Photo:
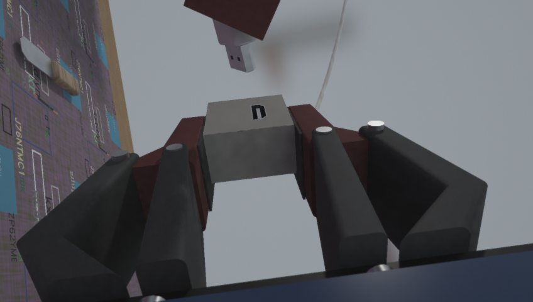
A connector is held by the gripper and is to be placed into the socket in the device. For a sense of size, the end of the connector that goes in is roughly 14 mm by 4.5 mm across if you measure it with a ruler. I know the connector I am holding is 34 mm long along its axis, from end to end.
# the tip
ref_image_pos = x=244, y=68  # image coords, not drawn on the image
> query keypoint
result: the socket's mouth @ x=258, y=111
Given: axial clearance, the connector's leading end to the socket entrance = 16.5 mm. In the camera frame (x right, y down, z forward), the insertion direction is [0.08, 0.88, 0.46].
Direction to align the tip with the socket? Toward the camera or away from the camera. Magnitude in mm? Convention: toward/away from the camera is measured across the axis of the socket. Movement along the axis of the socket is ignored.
away, 0.3 mm
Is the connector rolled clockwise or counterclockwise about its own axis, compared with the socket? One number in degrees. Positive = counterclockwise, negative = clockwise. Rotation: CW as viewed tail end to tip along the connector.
+23
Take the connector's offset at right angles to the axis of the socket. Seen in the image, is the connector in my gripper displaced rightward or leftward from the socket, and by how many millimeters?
Leftward, 3.5 mm
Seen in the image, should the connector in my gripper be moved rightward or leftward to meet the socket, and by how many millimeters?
Rightward, 3.5 mm
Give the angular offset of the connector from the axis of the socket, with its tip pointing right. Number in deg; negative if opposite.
+7
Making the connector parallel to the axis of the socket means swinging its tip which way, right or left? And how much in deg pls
left, 7°
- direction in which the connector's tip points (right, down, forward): [0.21, 0.87, 0.44]
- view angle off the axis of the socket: 69°
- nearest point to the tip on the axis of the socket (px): x=254, y=67
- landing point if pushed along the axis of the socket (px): x=249, y=112
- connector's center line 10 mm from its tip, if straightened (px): x=240, y=38
